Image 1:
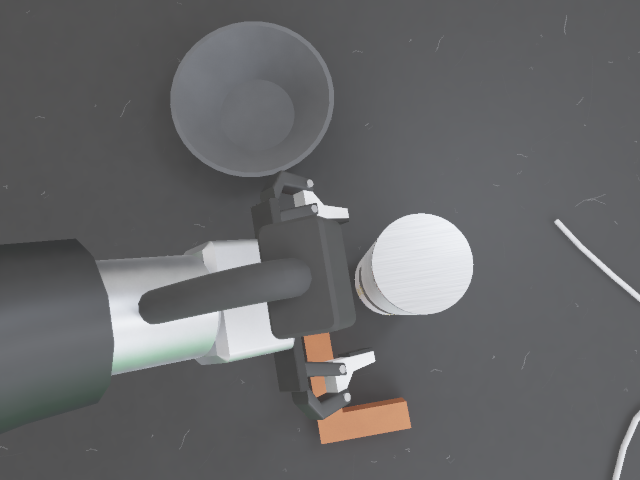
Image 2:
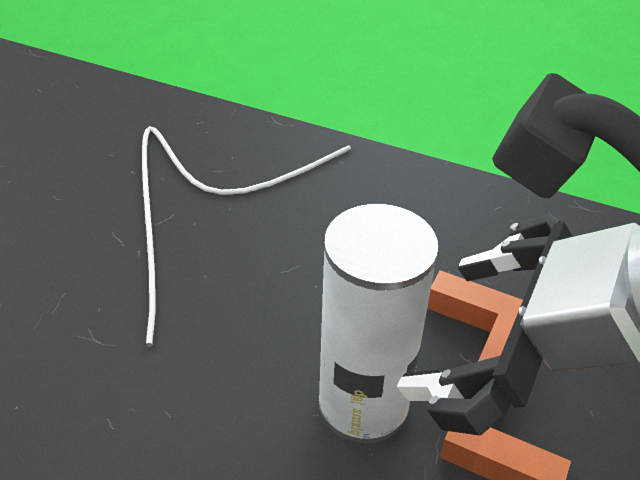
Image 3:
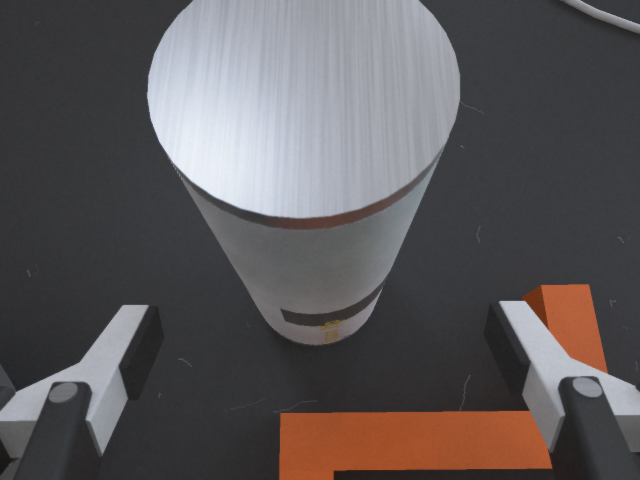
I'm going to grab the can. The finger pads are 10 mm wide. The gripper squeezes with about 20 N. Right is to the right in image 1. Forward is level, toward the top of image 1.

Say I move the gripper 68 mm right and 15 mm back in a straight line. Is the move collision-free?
No.
